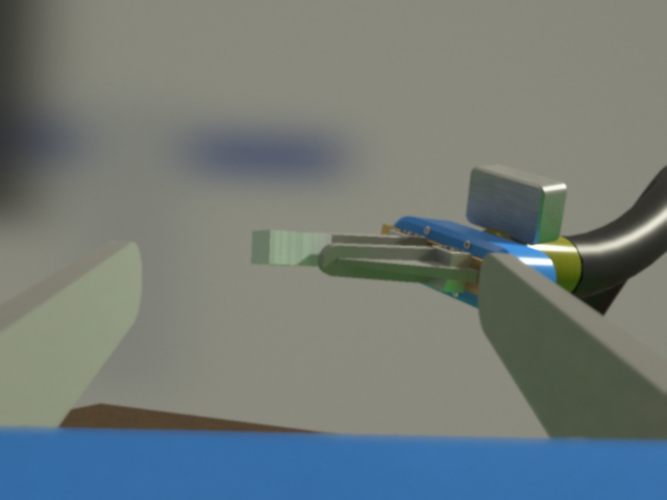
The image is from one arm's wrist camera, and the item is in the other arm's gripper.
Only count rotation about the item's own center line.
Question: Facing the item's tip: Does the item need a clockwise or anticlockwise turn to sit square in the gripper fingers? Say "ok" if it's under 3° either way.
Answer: Clockwise
